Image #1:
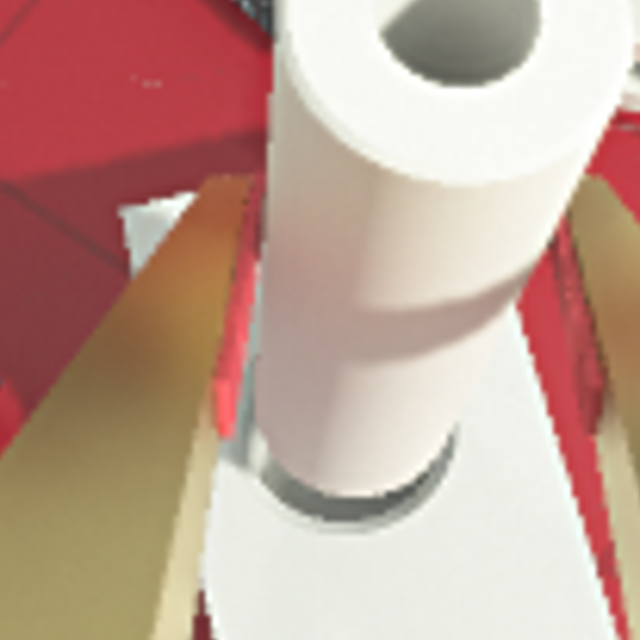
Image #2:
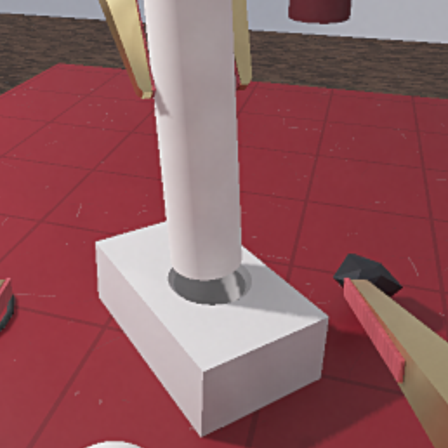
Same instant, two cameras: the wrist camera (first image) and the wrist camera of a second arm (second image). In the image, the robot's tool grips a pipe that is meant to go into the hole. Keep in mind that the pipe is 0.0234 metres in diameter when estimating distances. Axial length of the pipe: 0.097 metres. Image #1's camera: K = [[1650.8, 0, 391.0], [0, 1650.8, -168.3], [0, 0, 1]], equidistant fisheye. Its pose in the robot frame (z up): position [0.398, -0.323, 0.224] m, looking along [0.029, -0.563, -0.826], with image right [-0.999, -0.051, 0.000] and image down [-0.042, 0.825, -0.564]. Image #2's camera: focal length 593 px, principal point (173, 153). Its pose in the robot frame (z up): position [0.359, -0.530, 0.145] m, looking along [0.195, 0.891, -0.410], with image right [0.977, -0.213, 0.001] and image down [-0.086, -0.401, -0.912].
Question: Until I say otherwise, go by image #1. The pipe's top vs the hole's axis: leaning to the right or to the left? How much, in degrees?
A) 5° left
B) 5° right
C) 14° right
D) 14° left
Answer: B
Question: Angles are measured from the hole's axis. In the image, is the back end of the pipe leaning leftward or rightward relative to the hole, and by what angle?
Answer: Rightward, 5°
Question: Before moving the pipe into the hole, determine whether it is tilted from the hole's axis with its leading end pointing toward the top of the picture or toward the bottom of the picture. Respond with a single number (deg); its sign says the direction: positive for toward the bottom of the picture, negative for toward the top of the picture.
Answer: 0
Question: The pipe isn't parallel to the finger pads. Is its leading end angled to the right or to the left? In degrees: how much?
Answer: Left, 5°
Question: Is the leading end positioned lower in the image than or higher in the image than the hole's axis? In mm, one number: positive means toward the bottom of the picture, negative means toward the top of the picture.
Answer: -0.6
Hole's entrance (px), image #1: (342, 423)
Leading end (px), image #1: (353, 401)
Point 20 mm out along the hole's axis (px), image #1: (337, 381)
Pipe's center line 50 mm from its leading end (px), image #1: (392, 258)
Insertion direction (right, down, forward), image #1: [0.00, 0.56, 0.83]
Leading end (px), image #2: (206, 257)
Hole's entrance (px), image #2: (209, 278)
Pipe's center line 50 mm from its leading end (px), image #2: (196, 116)
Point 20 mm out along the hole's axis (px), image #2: (211, 226)
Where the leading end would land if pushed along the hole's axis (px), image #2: (205, 280)
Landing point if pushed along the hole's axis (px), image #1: (355, 419)
